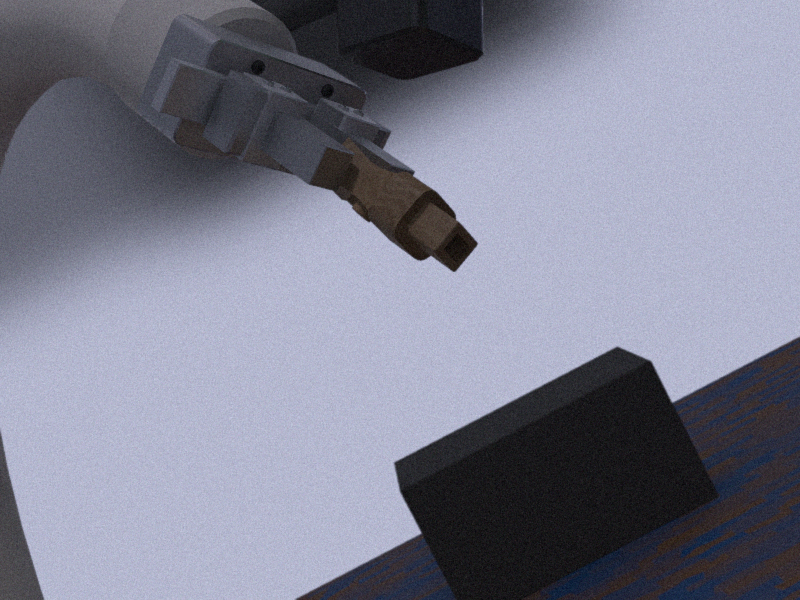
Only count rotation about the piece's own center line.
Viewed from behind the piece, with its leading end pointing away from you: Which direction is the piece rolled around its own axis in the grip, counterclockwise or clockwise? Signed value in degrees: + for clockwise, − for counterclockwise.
-21

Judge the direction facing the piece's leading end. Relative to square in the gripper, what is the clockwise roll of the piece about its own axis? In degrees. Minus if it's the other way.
+21

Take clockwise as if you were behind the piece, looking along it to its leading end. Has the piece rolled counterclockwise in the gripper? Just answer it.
Yes

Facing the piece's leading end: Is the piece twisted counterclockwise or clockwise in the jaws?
Clockwise
